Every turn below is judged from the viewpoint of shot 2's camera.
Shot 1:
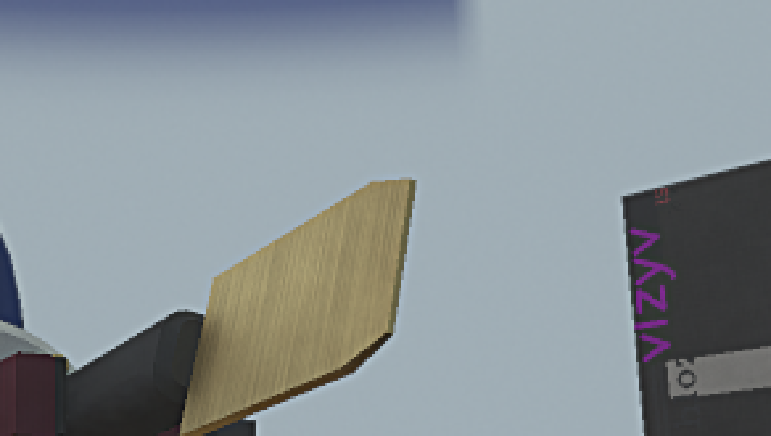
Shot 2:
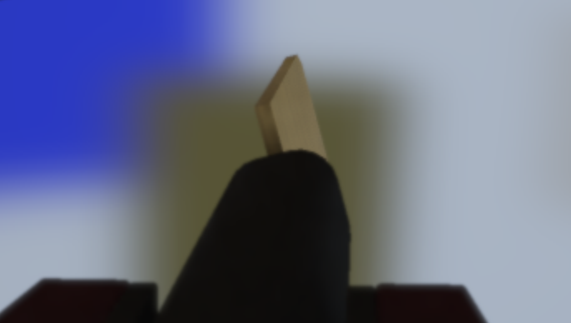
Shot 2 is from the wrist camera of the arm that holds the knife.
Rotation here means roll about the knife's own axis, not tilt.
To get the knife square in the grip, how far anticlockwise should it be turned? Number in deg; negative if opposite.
-15

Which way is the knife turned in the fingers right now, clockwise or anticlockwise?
Anticlockwise
